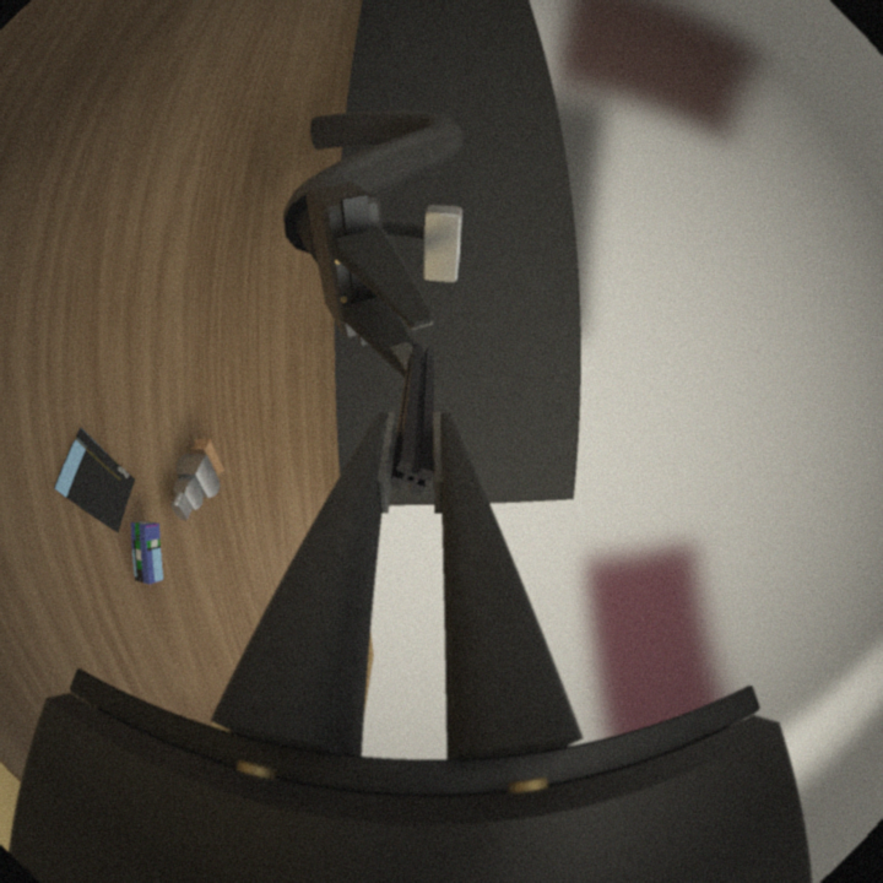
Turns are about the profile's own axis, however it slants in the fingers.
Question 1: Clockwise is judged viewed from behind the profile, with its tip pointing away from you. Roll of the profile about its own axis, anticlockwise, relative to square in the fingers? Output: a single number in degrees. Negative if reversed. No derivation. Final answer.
-24

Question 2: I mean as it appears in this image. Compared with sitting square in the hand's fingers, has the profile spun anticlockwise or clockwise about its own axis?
clockwise

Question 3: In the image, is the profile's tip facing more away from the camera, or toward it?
away

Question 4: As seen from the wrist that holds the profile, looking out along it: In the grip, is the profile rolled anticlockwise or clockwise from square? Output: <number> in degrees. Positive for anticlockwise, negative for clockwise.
-24
